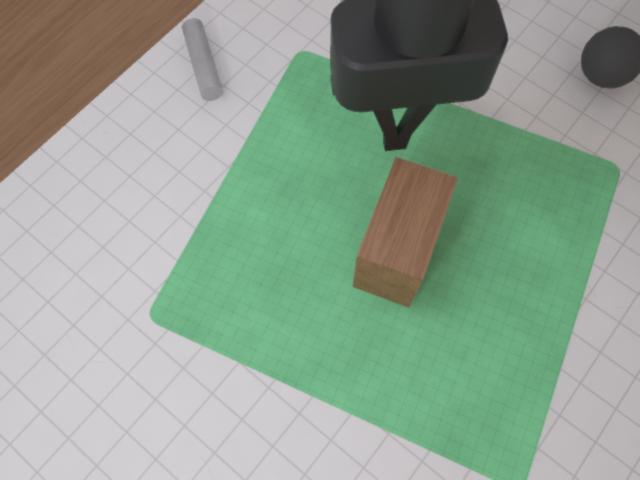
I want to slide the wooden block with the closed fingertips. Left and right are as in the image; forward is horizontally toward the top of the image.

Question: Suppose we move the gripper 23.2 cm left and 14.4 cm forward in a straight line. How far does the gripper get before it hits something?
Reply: All the way
